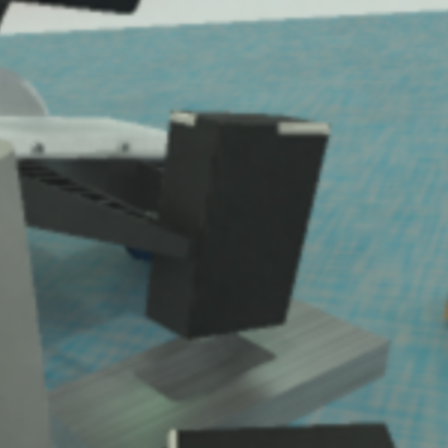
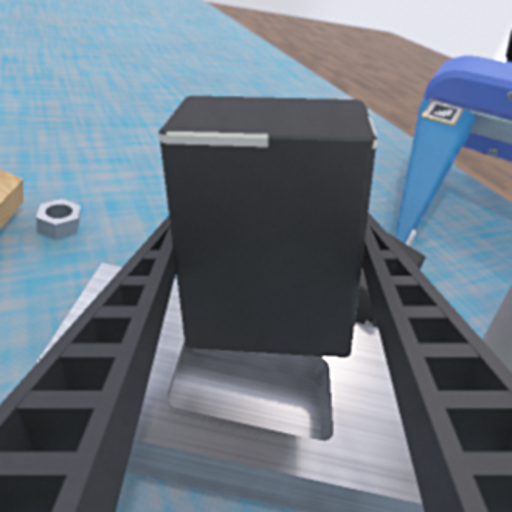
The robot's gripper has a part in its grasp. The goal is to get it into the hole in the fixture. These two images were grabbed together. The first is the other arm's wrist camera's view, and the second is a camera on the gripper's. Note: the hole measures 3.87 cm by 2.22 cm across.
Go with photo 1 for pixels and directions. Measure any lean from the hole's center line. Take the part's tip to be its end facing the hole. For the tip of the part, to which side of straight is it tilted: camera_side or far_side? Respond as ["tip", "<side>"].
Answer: ["tip", "camera_side"]
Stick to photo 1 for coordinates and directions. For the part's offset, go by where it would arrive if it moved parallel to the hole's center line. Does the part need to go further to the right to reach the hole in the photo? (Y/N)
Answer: N
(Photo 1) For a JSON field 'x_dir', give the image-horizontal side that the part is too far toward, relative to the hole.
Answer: right
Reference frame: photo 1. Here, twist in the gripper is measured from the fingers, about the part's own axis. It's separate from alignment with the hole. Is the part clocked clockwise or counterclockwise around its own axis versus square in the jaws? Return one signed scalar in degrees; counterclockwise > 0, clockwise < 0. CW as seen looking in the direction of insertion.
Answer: -4
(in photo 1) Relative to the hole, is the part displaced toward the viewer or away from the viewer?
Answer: Toward the viewer
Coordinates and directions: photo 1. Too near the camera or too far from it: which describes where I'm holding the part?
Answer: Too near the camera.
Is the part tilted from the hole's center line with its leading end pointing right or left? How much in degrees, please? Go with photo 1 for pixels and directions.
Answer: 10 degrees left
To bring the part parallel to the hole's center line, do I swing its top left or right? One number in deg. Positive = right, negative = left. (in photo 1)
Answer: -10
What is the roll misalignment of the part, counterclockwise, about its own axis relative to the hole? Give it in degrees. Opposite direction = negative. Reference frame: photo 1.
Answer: 0
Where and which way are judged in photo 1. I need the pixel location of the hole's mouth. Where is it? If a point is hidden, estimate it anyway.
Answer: (205, 364)
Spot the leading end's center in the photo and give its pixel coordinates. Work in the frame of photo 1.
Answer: (215, 320)
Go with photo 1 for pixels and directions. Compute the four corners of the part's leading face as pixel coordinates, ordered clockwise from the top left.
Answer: (144, 316), (240, 303), (285, 324), (186, 340)
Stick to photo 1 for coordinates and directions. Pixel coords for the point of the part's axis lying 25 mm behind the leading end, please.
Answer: (232, 228)
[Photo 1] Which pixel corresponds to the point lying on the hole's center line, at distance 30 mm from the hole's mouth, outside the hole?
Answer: (204, 269)
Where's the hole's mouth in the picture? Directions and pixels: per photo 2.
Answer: (255, 379)
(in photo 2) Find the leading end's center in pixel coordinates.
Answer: (269, 318)
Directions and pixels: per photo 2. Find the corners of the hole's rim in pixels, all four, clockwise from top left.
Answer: (188, 325), (329, 358), (334, 443), (163, 404)
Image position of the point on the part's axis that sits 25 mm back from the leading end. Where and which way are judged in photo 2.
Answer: (269, 231)
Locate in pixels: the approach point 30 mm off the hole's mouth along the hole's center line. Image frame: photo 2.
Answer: (285, 288)
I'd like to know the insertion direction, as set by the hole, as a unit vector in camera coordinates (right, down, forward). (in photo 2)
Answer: [-0.23, 0.87, 0.44]
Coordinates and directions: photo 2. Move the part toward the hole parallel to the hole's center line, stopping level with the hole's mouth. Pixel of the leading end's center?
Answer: (255, 363)
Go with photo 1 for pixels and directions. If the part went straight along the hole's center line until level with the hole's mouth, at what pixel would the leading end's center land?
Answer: (215, 370)
